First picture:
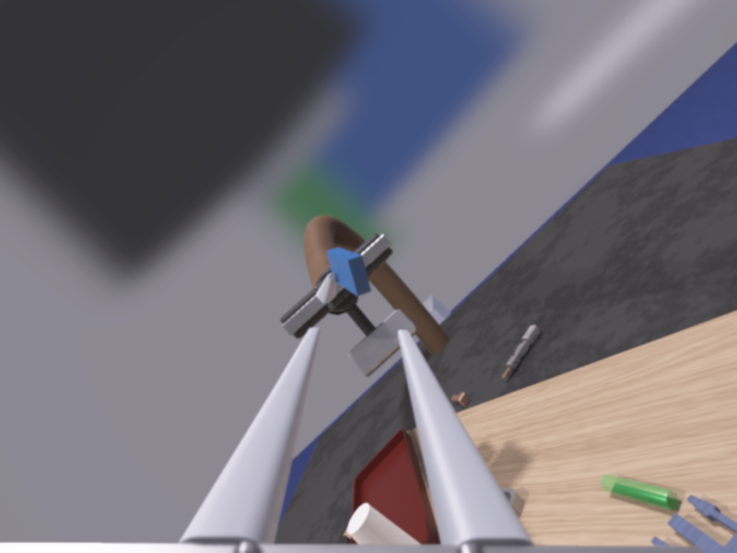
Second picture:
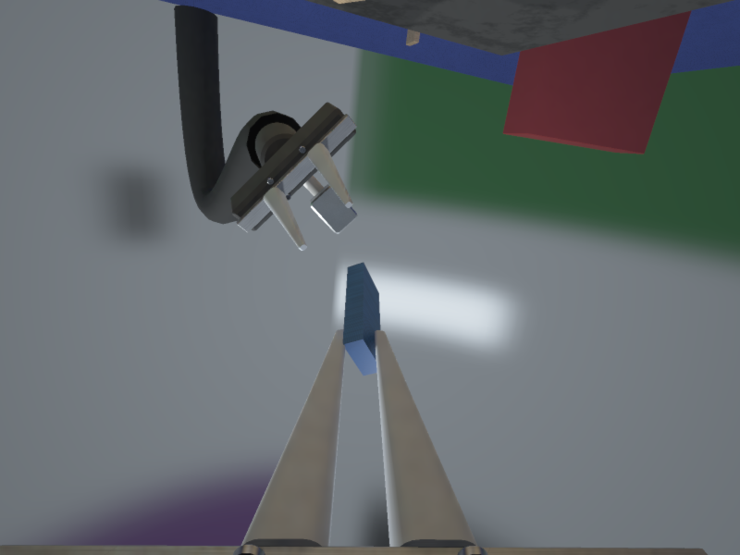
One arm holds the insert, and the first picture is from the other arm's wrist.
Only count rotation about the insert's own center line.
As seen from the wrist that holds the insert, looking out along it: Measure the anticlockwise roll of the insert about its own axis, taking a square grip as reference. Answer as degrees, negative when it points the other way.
+24
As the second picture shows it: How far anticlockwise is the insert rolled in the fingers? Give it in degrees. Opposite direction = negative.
+24
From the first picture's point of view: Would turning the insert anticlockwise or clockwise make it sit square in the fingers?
Anticlockwise
